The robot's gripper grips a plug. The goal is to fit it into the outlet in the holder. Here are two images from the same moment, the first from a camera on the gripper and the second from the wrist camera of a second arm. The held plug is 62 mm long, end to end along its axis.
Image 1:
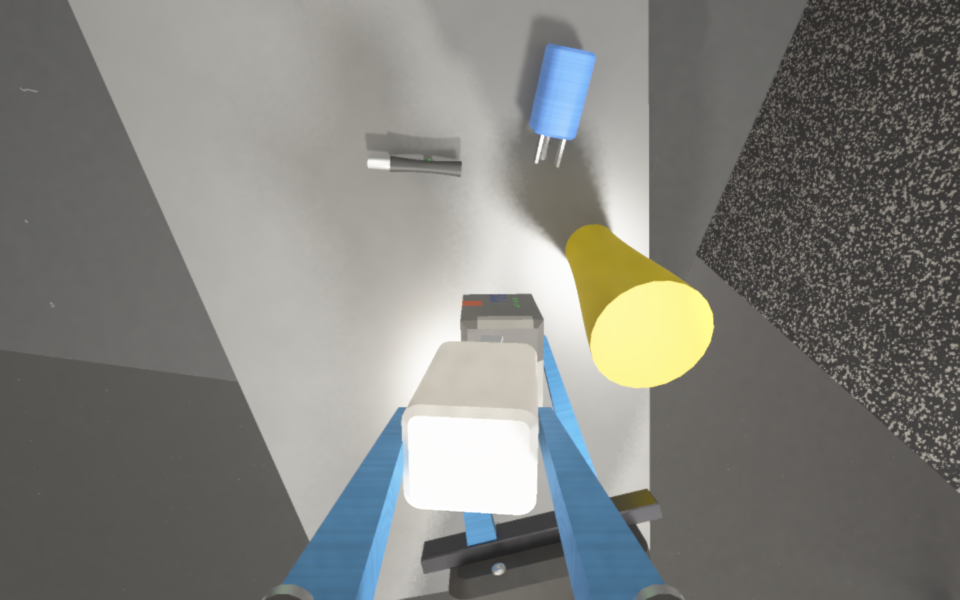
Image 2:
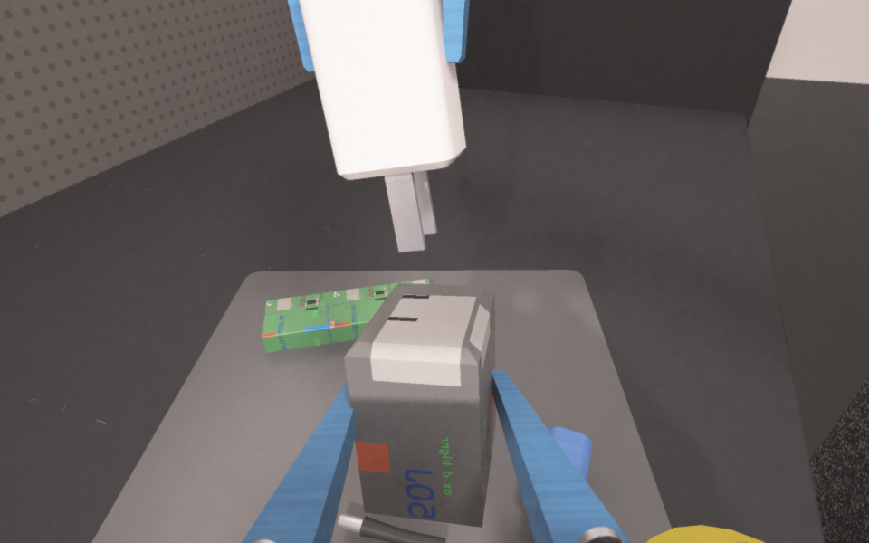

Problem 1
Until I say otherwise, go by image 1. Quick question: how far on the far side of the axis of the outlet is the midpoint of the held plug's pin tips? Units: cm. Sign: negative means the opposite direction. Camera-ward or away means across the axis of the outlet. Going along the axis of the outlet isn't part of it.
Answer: -0.96
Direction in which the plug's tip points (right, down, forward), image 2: [0.16, 0.93, 0.34]
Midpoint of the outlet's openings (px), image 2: x=409, y=307
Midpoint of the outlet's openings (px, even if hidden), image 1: x=488, y=372

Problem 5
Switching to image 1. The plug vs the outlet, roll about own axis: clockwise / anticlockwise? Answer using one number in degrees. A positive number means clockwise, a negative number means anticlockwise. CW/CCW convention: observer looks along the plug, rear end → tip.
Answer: +0.9

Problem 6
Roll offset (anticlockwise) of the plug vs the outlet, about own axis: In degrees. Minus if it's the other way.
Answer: -0.9
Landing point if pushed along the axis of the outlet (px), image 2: x=422, y=291
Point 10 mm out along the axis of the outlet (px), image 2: x=406, y=267
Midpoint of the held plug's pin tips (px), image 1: x=491, y=357
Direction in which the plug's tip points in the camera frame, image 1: [0.09, -0.23, 0.97]
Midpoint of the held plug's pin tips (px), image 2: x=419, y=242

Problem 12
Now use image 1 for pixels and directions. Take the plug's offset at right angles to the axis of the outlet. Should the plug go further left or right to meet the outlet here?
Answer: left
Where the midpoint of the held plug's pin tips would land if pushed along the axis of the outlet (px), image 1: x=490, y=344
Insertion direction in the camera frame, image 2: [0.05, 0.94, 0.35]

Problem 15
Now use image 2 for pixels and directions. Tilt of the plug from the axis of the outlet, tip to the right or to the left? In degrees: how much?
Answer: 5.9 degrees right

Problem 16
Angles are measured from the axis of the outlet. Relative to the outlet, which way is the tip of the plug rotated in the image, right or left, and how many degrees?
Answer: Right, 5.9 degrees
